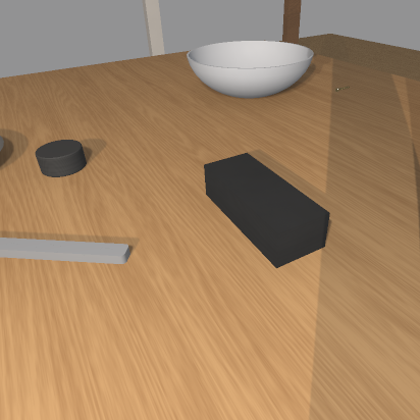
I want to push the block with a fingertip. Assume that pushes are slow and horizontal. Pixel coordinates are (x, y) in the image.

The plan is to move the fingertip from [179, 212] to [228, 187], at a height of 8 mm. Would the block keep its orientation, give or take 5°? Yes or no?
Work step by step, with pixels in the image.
In the image, it goes mostly right.
The center of mass is at [259, 202]. Projected to the push's height, it's at [259, 209].
The push's line passes above the center of mass.
Pushing right, above the center of mass, turns it clockwise.
Answer: No
